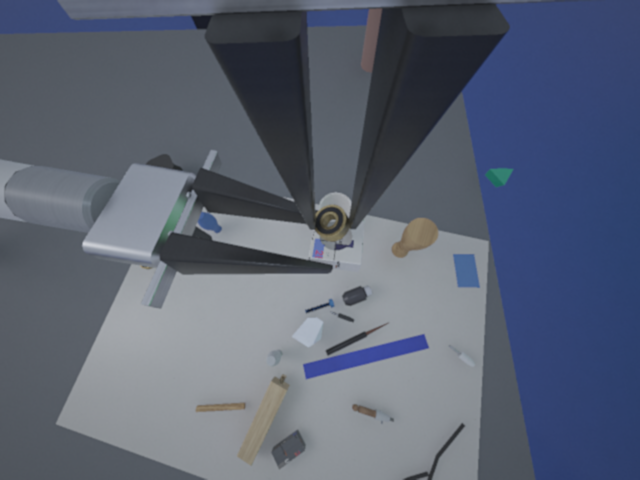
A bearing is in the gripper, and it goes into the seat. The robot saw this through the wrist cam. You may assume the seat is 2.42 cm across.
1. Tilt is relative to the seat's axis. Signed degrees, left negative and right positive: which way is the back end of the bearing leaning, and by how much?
-21°

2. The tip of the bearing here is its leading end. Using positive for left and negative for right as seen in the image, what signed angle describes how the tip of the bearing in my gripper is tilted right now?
-21°

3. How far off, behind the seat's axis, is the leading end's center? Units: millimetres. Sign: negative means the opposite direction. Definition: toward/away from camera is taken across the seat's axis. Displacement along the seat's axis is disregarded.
+2

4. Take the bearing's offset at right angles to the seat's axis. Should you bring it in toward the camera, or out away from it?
In toward the camera

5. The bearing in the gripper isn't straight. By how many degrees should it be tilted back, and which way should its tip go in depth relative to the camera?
7°, tip toward the camera
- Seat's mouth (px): [335, 235]
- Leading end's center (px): [333, 225]
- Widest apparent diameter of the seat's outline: 33 px
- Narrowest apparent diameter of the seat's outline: 29 px
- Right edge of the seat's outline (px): [352, 237]
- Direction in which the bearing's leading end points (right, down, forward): [0.40, 0.33, 0.85]
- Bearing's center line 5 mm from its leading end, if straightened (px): [333, 222]
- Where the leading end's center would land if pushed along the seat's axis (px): [333, 232]
